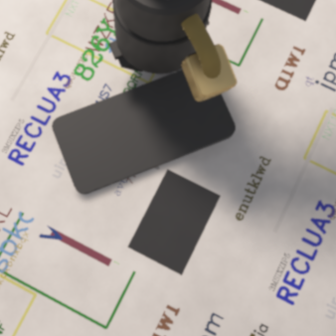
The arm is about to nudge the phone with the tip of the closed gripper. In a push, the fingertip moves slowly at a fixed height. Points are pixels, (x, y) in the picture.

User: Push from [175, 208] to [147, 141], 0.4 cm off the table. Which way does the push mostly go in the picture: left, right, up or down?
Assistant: up

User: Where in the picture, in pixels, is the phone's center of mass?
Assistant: [143, 127]

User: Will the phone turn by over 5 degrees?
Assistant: No.
